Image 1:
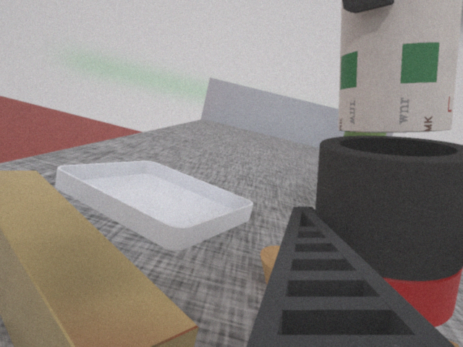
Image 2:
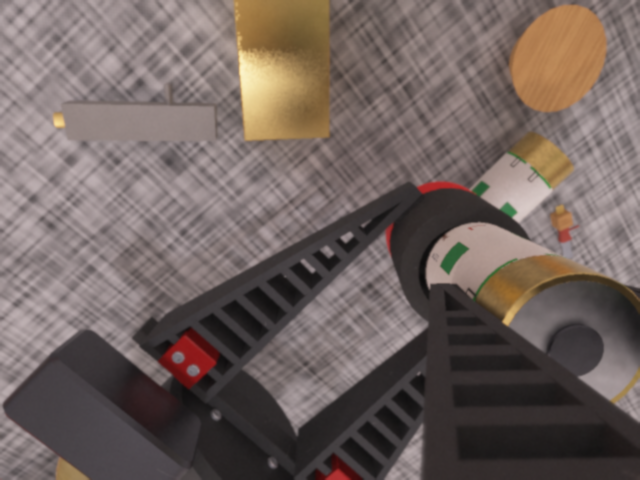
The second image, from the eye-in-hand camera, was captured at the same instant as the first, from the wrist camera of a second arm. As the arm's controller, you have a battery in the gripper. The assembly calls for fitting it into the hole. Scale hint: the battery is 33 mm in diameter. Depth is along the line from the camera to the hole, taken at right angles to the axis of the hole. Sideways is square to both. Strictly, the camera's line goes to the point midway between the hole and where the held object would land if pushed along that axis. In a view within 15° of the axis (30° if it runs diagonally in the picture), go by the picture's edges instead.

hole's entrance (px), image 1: (394, 145)
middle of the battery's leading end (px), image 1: (391, 130)
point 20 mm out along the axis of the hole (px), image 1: (402, 81)
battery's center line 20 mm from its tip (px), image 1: (394, 66)
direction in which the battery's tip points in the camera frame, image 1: [0.03, 0.99, 0.17]
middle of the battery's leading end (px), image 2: (474, 270)
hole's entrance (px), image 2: (467, 271)
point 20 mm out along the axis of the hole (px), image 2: (485, 293)
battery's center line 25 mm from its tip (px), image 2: (504, 293)
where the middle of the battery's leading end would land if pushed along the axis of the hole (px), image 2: (470, 265)
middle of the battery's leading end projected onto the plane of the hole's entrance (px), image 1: (389, 144)

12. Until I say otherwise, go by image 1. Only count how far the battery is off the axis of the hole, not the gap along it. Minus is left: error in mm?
-1.7 mm

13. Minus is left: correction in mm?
1.7 mm

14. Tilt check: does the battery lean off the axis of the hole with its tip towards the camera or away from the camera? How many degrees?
4 degrees towards

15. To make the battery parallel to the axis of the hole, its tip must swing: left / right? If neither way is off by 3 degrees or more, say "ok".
left

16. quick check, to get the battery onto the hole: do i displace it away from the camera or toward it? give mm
toward the camera, 1.5 mm

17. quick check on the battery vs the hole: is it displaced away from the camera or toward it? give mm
away from the camera, 1.5 mm
